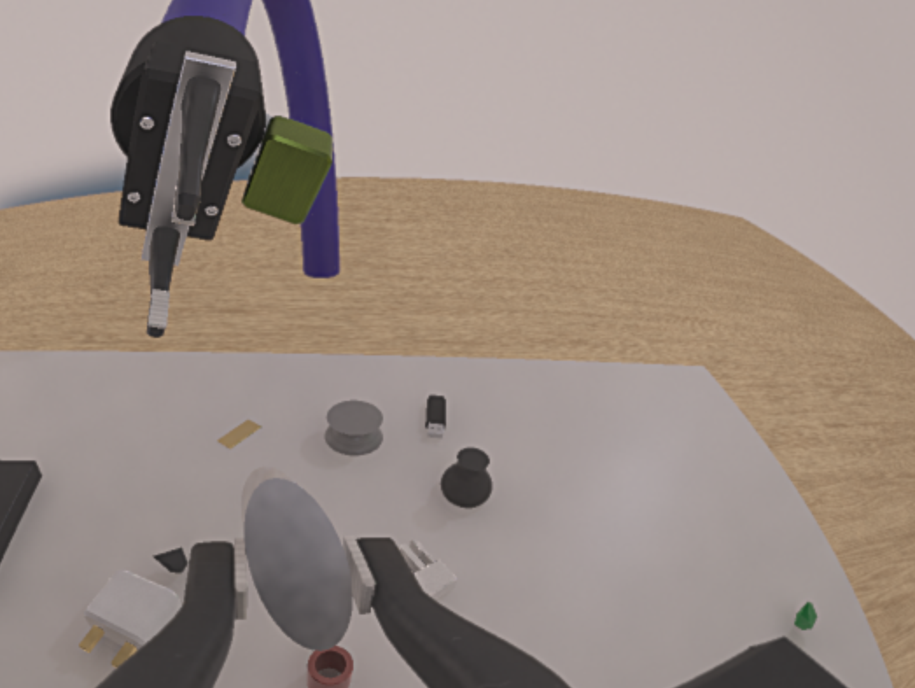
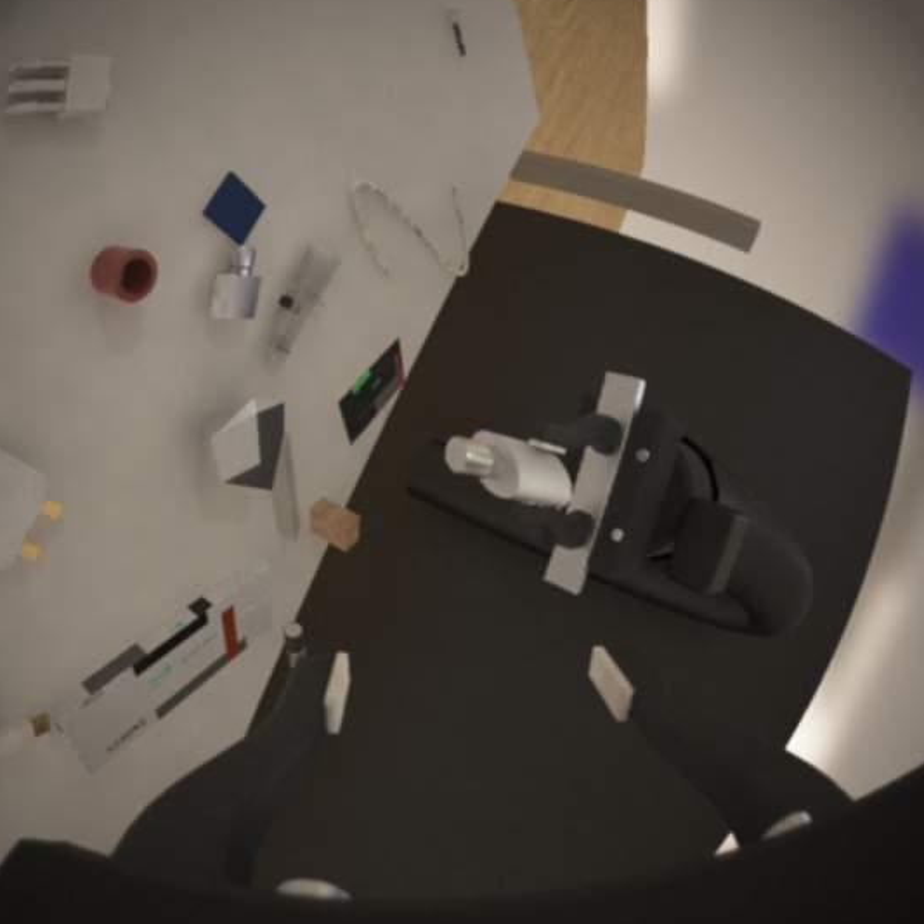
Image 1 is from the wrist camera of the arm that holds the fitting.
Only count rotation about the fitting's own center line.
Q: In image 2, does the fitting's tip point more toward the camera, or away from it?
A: Toward
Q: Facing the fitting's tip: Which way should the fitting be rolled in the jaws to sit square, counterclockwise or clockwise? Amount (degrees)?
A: Counterclockwise, 20°
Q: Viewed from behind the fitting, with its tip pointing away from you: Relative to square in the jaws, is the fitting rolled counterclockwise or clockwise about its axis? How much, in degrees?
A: Counterclockwise, 20°
